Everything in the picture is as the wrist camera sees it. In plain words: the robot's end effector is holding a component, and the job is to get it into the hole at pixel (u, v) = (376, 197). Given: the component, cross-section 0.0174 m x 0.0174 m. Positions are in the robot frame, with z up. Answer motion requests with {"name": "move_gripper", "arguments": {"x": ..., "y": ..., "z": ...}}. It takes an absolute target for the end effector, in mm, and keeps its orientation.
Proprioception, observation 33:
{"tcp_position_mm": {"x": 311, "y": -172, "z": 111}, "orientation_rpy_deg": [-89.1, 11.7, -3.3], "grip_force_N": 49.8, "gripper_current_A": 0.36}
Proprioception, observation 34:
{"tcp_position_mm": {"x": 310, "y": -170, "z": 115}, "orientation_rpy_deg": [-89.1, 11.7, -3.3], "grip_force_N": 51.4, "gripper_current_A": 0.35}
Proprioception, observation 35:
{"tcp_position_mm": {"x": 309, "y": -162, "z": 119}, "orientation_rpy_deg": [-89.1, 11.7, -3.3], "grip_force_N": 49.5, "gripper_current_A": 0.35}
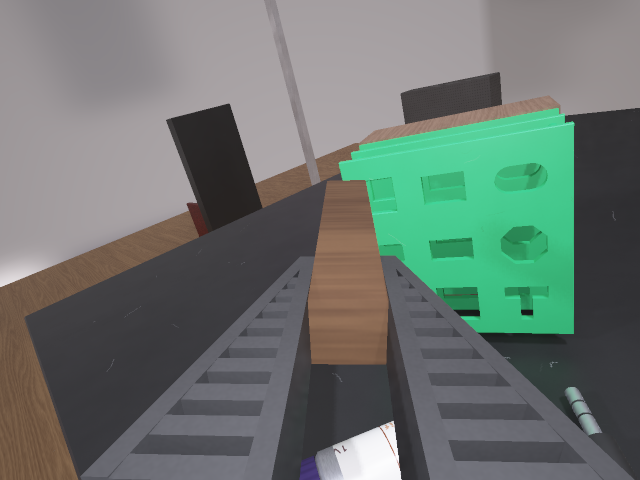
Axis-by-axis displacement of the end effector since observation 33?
{"x": -2, "y": 10, "z": 8}
